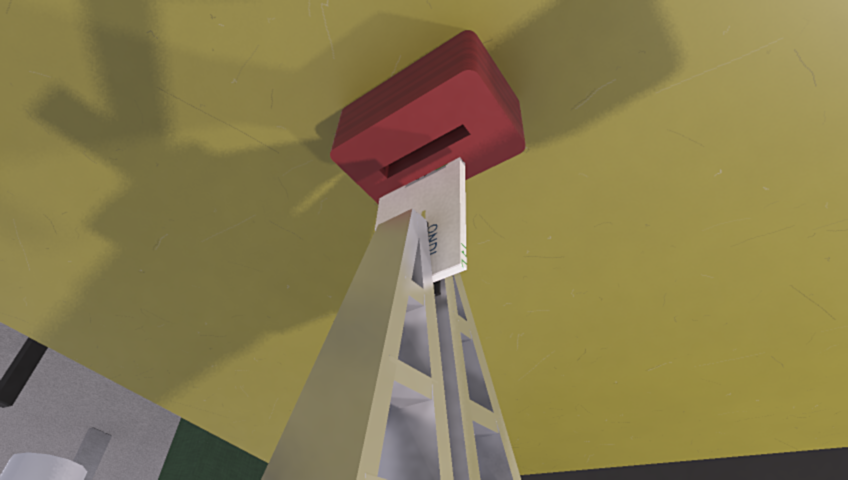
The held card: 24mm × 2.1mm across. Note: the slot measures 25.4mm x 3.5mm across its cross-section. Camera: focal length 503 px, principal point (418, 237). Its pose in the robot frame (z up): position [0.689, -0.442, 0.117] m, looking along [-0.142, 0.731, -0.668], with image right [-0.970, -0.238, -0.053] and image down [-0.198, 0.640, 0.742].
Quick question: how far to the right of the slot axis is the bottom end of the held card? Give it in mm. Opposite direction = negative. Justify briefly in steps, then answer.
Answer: Leading end at (420, 180), slot at (423, 152)
Gap along the axis ≈ 6.5 mm
Pushed straight in, it lands at (421, 163)
Its miss has a component of 0.4 px to the left
Scale that way ≈ 4.0 px/mm
Offset = 0.4 / 4.0 = 0.1 mm
=> -0.1
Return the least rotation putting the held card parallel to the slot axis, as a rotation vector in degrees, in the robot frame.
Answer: [0, 0, 0]
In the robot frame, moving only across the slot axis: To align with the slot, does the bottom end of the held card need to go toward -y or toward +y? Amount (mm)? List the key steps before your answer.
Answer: Move to the right ≈ 0.1 mm, along [-0.98, -0.19, 0.00]
Move away from the viewer ≈ -3.5 mm, along [-0.19, 0.98, 0.00]
y: 0.1 × -0.19 + -3.5 × 0.98 = -3.4 mm
=> 3.4 mm -y
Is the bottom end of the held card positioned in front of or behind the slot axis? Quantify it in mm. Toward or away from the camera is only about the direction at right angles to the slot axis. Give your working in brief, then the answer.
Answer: Leading end at (420, 180), slot at (423, 152)
Gap along the axis ≈ 6.5 mm
Pushed straight in, it lands at (421, 163)
Its miss has a component of 11.0 px away from the viewer
Scale that way ≈ 3.14 px/mm
Offset = 11.0 / 3.14 = 3.5 mm
=> 3.5 mm behind
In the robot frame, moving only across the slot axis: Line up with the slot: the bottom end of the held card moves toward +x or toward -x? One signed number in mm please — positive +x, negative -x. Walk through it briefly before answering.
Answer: Move to the right ≈ 0.1 mm, along [-0.98, -0.19, 0.00]
Move away from the viewer ≈ -3.5 mm, along [-0.19, 0.98, 0.00]
x: 0.1 × -0.98 + -3.5 × -0.19 = 0.6 mm
=> 0.6
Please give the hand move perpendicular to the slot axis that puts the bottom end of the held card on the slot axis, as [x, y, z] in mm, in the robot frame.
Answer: [0.6, -3.5, 0.0]
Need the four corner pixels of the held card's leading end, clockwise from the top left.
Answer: (379, 197), (459, 156), (464, 162), (384, 202)
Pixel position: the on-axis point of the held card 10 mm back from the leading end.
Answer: (418, 209)
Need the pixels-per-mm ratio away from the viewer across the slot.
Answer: 3.2
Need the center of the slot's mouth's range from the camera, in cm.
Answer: 12.6 cm
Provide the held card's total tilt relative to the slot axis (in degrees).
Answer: 0
